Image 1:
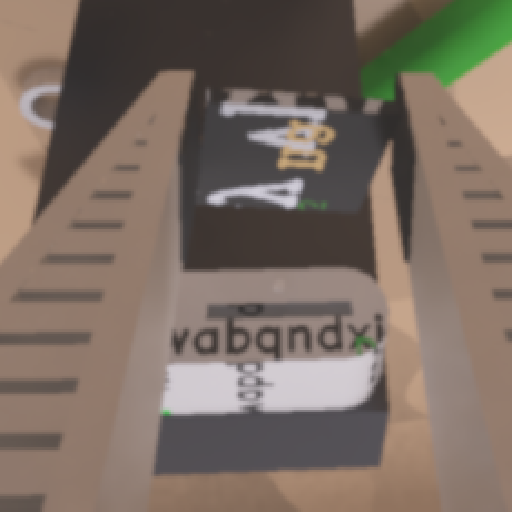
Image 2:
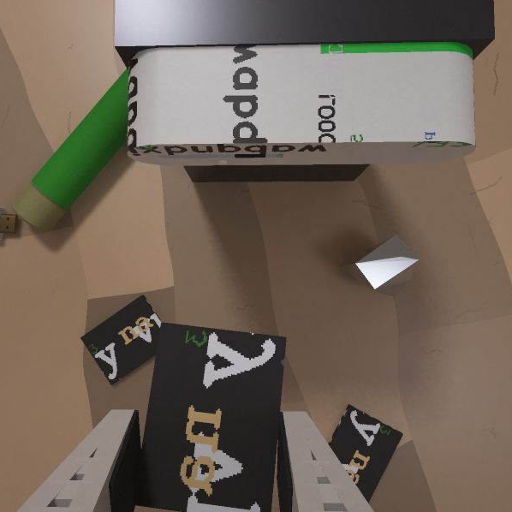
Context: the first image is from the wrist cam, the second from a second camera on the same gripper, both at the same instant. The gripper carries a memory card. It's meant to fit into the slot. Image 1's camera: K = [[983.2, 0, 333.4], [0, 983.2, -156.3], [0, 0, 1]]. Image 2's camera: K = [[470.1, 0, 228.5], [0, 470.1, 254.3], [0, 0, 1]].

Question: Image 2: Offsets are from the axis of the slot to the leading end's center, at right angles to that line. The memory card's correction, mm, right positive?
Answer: -1 mm
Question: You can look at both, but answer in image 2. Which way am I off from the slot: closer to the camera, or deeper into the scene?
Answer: Closer to the camera.
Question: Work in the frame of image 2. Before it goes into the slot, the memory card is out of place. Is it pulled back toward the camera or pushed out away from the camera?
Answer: Pulled back
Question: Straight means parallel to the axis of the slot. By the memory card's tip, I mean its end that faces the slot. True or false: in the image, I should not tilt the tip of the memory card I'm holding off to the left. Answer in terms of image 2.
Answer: False
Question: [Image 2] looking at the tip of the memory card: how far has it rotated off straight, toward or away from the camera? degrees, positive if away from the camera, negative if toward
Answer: +11°
